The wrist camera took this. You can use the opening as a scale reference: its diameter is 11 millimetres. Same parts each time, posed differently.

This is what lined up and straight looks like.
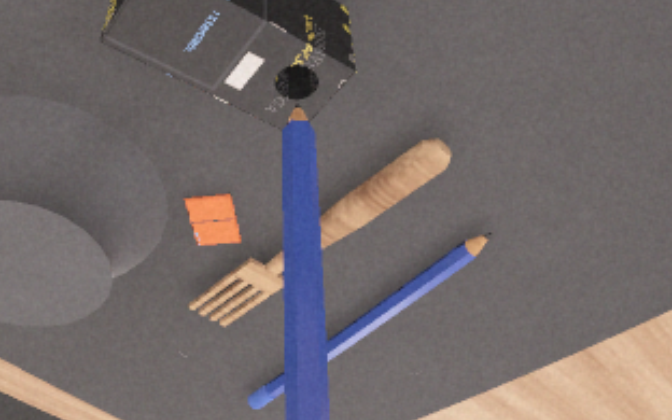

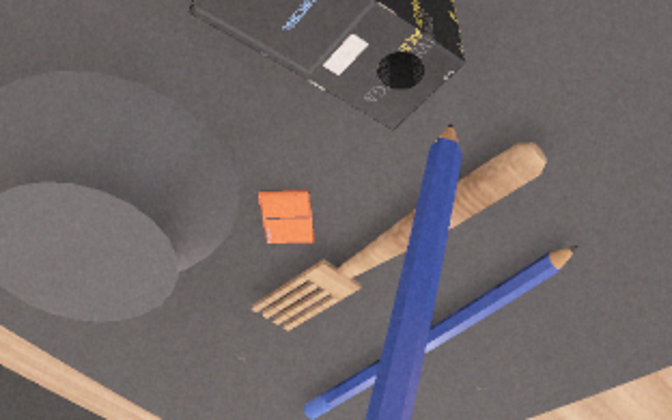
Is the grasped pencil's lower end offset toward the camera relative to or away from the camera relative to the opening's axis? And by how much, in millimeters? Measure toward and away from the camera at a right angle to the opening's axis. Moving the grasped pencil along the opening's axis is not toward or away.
away, 18 mm
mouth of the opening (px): (401, 70)

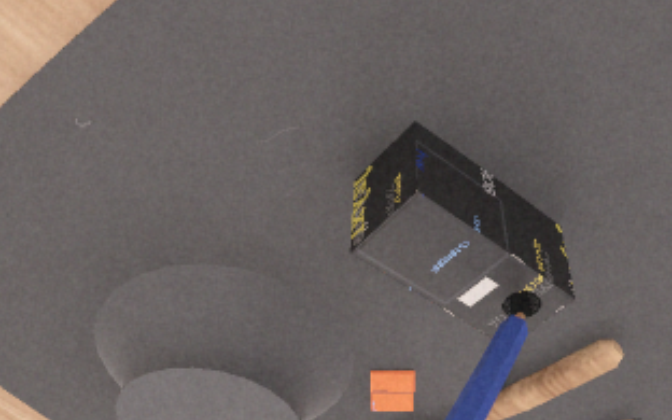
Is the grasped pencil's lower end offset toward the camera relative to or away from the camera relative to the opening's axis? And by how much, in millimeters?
away, 3 mm
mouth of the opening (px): (521, 305)
